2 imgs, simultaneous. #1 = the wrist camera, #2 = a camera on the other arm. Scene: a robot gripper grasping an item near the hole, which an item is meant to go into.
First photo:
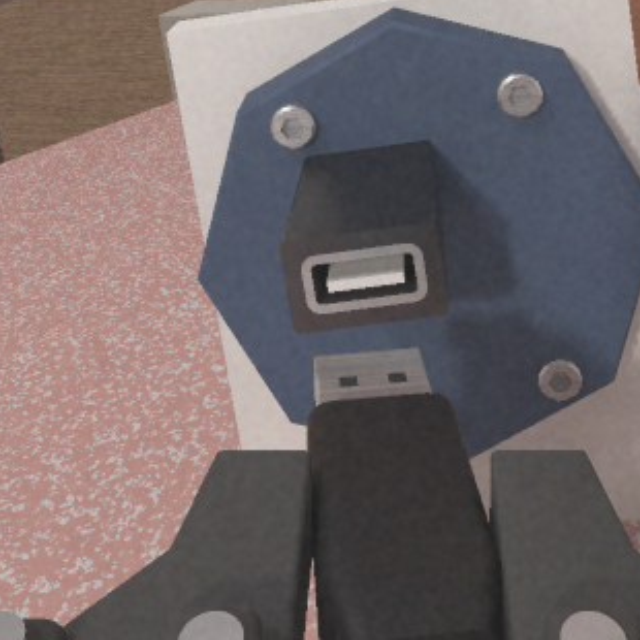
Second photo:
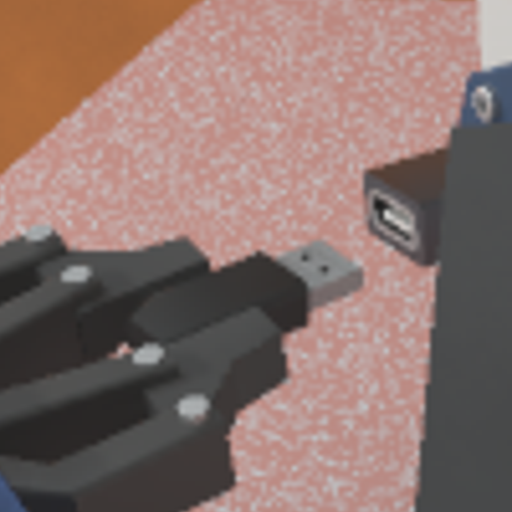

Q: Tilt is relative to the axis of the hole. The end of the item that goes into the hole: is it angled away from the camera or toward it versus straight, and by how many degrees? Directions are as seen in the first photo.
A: Away from the camera, 2°
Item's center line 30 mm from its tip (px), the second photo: (196, 325)
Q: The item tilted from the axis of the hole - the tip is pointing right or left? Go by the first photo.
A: Left
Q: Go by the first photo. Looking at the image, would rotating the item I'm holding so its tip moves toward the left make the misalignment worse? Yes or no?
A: Yes
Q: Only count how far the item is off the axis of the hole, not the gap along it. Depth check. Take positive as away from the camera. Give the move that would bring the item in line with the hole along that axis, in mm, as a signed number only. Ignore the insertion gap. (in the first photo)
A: -5
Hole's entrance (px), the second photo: (393, 219)
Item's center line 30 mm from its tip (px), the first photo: (405, 575)
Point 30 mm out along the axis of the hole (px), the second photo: (238, 268)
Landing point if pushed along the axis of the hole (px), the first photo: (371, 317)
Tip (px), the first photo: (367, 369)
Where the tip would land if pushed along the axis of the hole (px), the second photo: (395, 245)
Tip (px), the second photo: (341, 263)
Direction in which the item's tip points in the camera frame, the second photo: [0.73, -0.32, 0.60]
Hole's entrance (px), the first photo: (364, 278)
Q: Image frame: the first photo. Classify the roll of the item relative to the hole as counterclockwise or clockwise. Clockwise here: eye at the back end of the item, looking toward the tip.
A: Clockwise
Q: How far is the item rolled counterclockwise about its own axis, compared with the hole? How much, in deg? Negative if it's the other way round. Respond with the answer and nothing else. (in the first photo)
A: -8
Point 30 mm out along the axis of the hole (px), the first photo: (348, 439)
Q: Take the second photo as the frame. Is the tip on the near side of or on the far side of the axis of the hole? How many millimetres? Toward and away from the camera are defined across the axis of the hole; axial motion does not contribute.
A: Far side, 2 mm
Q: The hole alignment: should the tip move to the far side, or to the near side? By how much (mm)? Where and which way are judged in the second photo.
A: Near side, 2 mm
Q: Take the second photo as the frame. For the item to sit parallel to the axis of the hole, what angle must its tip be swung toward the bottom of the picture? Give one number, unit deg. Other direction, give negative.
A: 4
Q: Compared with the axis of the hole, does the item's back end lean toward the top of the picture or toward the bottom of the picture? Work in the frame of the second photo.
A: Down
